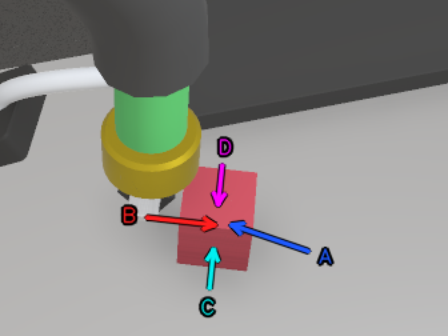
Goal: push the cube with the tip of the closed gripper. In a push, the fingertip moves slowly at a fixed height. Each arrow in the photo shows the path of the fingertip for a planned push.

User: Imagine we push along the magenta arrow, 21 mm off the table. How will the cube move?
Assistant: It slides along with almost no turn.

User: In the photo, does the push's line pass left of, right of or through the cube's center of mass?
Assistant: Through it

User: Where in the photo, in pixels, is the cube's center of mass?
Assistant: [216, 218]
